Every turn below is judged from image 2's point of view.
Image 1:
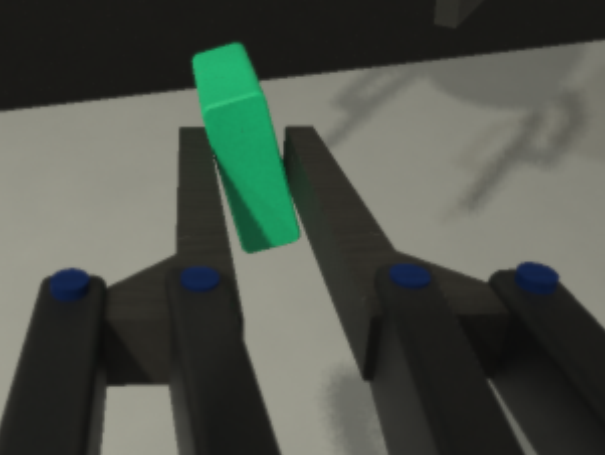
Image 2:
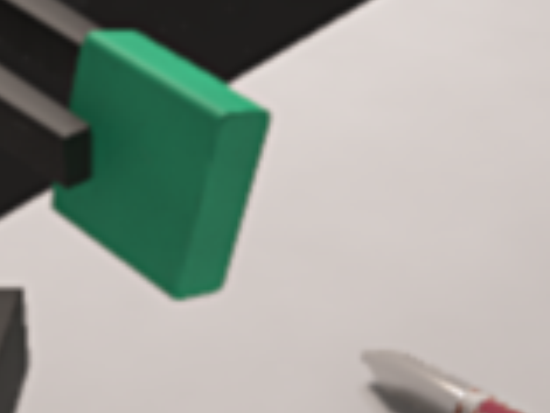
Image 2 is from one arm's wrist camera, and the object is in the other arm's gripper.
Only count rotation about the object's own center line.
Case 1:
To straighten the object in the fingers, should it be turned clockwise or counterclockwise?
Counterclockwise
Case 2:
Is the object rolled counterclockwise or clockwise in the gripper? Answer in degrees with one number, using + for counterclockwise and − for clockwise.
-17
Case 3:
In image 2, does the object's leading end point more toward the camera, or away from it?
Toward
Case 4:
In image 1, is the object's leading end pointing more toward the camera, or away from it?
Away
